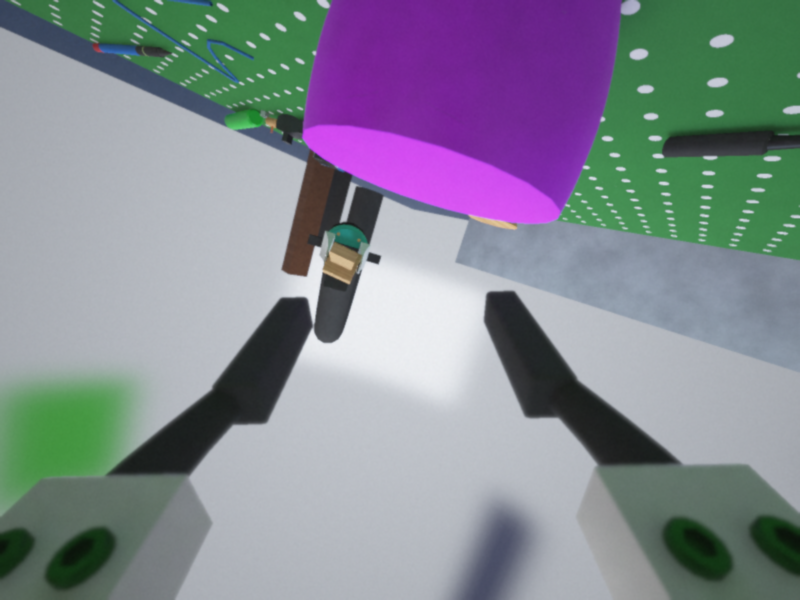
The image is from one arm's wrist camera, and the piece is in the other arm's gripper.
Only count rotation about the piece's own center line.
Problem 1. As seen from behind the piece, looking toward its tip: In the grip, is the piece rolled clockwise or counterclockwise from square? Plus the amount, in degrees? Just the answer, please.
counterclockwise, 10°
